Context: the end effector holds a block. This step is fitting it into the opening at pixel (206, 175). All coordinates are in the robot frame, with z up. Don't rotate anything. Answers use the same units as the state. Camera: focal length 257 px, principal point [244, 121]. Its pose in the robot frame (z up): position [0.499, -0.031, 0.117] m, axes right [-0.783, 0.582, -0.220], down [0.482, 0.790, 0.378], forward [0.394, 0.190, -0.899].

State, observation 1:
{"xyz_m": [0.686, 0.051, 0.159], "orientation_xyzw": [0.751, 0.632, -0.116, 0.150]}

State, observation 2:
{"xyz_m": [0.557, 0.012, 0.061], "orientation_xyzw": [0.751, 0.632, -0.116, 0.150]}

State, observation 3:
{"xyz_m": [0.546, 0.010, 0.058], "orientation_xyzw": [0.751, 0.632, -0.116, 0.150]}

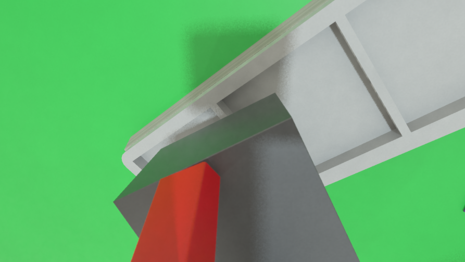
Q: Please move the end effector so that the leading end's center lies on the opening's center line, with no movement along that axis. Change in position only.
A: [0.029, 0.000, 0.000]
